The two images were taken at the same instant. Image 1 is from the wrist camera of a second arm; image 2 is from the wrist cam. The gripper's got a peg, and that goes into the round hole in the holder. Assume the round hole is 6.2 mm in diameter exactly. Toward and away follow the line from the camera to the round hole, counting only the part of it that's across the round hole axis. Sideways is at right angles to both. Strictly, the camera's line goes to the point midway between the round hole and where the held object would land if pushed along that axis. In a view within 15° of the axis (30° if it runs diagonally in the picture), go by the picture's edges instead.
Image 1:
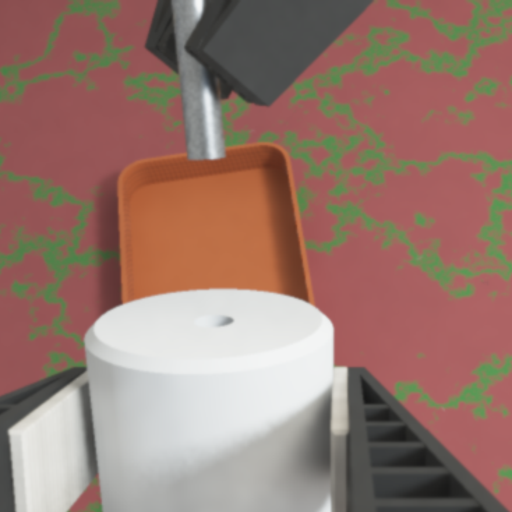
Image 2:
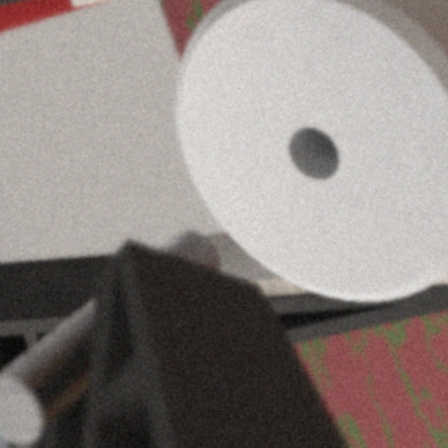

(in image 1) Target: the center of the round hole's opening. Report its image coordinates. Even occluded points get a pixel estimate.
(214,321)
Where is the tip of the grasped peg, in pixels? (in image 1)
(206,158)
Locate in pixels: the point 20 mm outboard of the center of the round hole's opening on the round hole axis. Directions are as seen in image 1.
(207,190)
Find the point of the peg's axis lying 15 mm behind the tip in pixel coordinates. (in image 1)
(196,47)
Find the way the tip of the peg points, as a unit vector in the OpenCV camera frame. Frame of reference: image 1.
[0.05, 0.95, 0.30]
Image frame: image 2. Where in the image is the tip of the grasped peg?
(194,258)
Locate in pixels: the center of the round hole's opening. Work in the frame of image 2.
(313,153)
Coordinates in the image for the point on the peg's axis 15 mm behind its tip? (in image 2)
(108,330)
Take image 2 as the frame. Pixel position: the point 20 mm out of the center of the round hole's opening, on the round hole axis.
(219,234)
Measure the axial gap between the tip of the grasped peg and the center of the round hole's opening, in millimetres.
24.7
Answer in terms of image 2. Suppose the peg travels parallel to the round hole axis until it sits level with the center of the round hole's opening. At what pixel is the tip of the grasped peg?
(314,155)
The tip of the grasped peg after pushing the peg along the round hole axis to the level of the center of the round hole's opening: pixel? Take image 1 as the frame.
(215,321)
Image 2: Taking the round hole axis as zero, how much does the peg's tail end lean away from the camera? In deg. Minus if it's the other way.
-5
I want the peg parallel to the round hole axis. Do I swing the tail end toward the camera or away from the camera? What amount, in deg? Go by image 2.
5° away
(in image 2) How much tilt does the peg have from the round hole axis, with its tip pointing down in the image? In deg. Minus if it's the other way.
1
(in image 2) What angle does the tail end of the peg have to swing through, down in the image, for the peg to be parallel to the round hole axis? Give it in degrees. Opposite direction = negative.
1
